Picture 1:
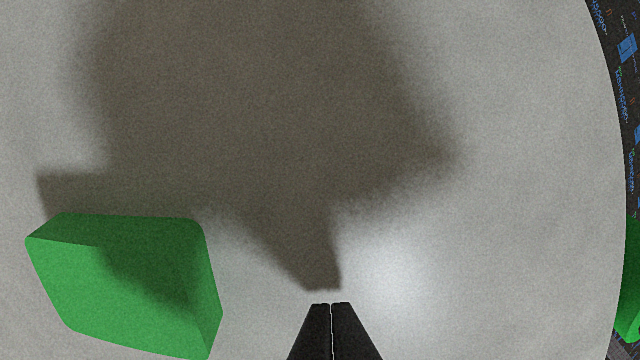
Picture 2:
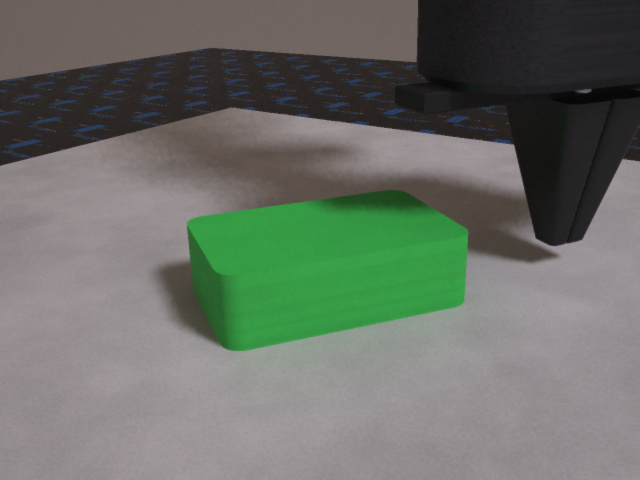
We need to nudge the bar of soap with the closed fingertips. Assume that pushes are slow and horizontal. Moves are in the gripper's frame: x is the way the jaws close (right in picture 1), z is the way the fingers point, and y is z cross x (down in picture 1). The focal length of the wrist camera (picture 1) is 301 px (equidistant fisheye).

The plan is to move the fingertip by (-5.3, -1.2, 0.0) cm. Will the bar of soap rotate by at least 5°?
No
